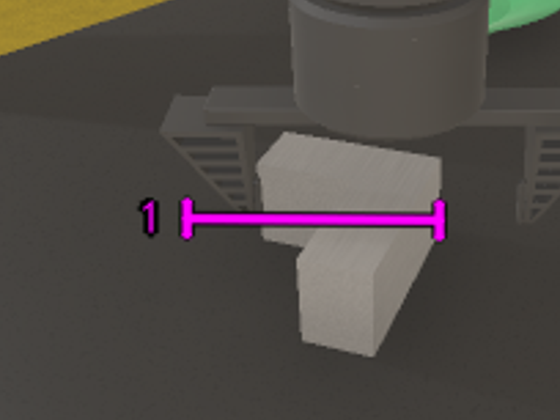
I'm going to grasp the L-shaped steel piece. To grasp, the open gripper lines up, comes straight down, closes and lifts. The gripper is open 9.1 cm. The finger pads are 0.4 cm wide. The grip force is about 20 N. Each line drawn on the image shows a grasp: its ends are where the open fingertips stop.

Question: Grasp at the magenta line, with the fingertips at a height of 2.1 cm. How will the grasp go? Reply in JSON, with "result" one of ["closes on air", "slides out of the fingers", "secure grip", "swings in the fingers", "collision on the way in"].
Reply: {"result": "secure grip"}
